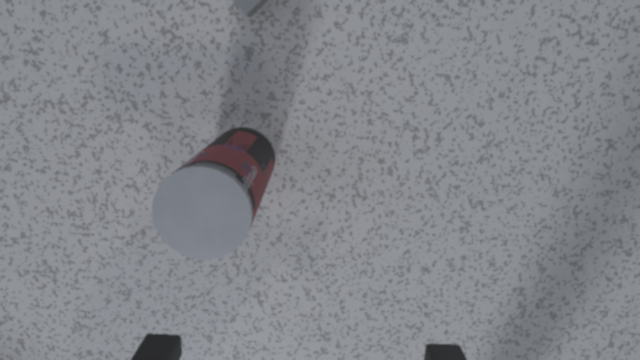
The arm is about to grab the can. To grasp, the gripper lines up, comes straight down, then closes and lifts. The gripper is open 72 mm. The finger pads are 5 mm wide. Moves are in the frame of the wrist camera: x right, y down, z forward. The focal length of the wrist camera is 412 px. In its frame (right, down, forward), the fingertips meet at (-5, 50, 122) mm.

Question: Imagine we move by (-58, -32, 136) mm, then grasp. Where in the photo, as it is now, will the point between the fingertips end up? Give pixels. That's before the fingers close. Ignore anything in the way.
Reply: (220, 209)

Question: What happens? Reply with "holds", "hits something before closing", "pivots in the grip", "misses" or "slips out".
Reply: holds

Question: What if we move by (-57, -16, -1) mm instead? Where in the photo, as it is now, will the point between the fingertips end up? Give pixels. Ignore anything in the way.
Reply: (110, 296)

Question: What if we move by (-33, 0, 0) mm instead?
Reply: (192, 349)

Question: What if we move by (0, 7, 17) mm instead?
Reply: (305, 350)

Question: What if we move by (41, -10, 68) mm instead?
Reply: (397, 267)

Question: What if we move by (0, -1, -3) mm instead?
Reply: (303, 348)

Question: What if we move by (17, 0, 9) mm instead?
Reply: (357, 337)
